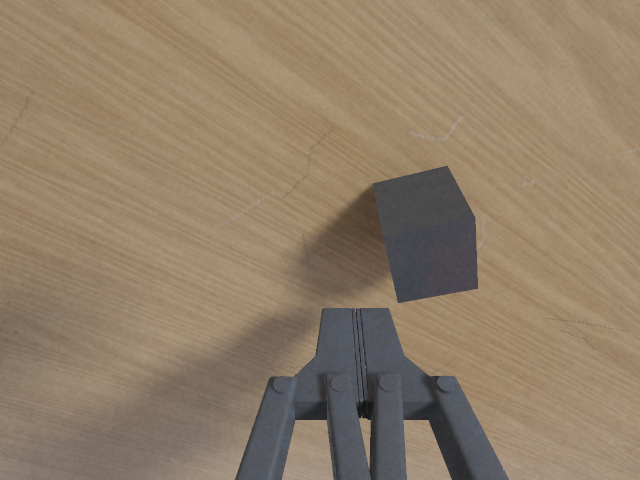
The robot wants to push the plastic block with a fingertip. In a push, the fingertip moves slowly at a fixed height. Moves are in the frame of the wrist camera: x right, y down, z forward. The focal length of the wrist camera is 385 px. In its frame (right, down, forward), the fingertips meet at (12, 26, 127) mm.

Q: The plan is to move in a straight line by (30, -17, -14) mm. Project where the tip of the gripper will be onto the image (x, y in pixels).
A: (460, 267)

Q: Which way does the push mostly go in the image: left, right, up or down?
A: right

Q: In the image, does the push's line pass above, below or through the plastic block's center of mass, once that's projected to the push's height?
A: Below it

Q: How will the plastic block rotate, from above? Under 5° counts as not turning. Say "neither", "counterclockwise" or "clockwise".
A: counterclockwise
